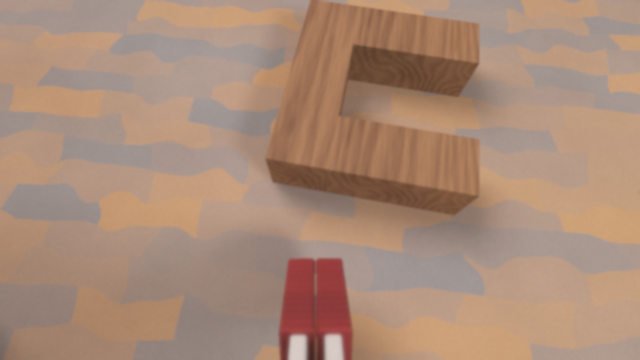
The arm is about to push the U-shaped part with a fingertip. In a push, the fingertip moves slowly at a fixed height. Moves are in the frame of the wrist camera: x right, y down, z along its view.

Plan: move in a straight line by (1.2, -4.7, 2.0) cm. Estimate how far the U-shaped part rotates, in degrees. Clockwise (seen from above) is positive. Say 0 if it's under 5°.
0
